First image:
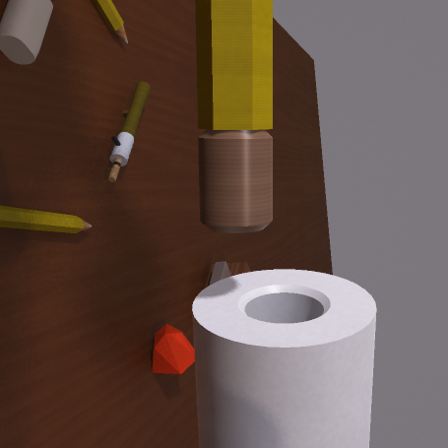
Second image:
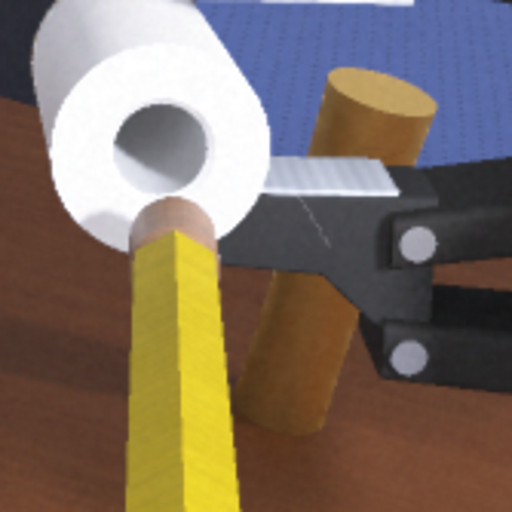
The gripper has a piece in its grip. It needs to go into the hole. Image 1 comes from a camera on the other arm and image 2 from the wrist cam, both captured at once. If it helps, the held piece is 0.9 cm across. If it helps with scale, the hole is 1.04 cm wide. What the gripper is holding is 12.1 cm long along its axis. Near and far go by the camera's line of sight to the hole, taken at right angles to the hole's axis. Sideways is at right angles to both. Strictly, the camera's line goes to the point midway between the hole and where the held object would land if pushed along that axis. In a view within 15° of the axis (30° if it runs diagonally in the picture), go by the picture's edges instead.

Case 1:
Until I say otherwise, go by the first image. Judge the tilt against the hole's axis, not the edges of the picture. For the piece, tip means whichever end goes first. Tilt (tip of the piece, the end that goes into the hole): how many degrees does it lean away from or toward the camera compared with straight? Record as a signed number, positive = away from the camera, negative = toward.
-6°
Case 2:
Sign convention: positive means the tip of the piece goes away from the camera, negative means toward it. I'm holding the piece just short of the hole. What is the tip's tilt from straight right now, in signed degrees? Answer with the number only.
-6
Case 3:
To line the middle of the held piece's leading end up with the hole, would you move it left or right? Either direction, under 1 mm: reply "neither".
Right
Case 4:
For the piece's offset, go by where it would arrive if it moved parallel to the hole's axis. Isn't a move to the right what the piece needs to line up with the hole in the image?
Yes
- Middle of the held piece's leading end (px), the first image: (236, 227)
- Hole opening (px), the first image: (284, 302)
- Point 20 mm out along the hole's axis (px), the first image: (284, 150)
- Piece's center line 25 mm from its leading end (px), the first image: (234, 16)
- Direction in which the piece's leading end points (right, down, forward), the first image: [-0.01, 0.98, 0.20]
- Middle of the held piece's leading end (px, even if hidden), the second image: (172, 234)
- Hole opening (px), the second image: (161, 151)
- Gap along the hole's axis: 0.0103 m
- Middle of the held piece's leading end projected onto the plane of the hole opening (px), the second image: (161, 204)
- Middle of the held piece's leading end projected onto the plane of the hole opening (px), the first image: (238, 303)
